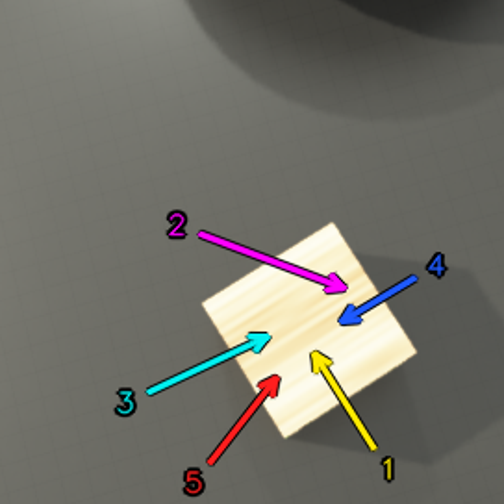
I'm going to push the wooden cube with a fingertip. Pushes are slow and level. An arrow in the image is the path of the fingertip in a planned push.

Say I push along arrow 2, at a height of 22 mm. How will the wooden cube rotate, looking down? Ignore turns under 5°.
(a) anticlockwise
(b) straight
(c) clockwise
c
